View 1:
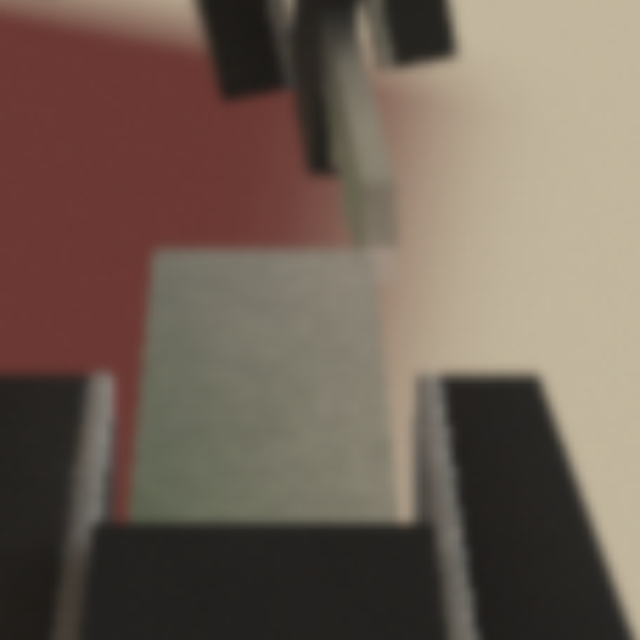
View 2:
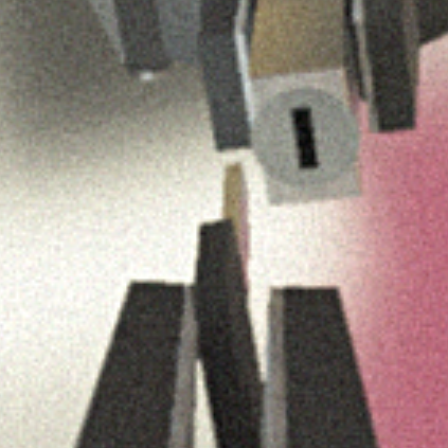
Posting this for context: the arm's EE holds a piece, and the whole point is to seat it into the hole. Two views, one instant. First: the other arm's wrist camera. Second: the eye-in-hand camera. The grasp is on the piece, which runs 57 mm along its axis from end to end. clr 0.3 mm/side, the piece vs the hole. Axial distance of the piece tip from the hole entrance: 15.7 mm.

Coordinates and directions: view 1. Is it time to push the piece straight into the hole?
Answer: Not yet. Swing the piece's tail end 3° right and 4° away from the camera, pivoting on its tip. Shift the piece 7.6 mm left and 1.4 mm away from the camera. Then push it straight in.

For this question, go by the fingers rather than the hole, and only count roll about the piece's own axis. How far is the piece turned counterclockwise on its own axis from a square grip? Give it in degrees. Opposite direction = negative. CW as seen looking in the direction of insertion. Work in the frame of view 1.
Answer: 11

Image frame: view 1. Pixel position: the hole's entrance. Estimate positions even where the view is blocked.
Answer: x=263, y=400

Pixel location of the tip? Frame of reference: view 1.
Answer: x=381, y=265

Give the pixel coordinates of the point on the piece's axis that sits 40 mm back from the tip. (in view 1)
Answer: x=328, y=23

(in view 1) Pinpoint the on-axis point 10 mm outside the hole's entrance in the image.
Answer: x=263, y=328

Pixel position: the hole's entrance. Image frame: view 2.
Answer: x=305, y=138

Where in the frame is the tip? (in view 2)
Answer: x=239, y=186

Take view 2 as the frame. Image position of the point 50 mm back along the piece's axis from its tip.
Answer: x=231, y=394

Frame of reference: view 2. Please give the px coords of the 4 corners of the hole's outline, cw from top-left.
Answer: x=290, y=107, x=310, y=105, x=319, y=168, x=299, y=170

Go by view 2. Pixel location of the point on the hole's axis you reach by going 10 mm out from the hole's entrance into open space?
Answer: x=303, y=172

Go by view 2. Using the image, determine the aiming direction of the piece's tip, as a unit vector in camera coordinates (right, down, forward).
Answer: [0.00, -0.21, 0.98]

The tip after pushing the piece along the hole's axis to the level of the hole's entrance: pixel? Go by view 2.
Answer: x=246, y=132

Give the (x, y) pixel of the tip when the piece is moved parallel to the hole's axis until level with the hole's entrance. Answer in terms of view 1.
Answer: x=392, y=373

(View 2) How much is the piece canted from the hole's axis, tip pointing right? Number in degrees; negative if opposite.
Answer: -3

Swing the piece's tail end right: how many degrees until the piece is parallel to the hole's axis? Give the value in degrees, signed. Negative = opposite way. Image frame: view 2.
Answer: -3
